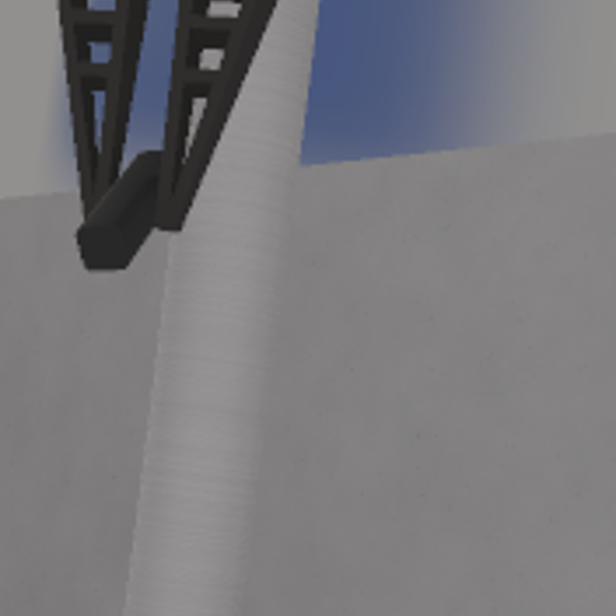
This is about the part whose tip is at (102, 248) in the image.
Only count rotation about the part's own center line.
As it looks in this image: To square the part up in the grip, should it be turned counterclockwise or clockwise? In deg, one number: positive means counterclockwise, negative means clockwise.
-10.7
